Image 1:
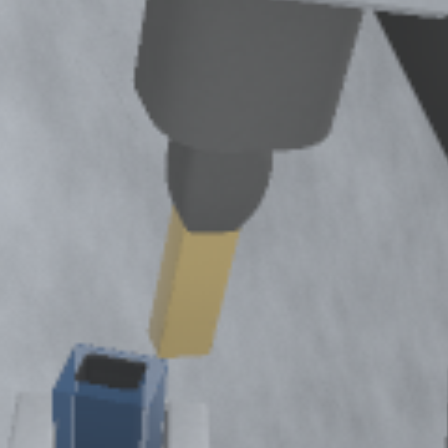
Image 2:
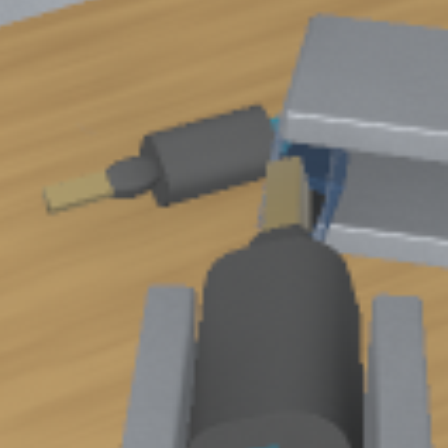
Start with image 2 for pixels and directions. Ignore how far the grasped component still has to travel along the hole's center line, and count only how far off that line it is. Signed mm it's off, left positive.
1.8 mm
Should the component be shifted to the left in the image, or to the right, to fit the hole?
It should be shifted to the right.
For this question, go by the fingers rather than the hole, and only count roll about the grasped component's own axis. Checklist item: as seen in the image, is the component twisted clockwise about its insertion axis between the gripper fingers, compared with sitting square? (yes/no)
No
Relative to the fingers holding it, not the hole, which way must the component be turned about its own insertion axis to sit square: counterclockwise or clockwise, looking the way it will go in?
Clockwise
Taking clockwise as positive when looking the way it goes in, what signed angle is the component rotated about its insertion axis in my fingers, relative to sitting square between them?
-16°
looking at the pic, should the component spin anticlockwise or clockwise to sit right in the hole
clockwise
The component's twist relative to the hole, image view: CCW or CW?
CCW
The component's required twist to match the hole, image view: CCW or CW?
CW
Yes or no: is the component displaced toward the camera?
Yes
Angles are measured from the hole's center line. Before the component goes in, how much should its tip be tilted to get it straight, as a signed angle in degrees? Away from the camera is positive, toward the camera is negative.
-6°
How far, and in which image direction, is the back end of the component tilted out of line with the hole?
4° to the right
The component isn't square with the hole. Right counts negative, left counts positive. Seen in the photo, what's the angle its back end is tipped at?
-4°
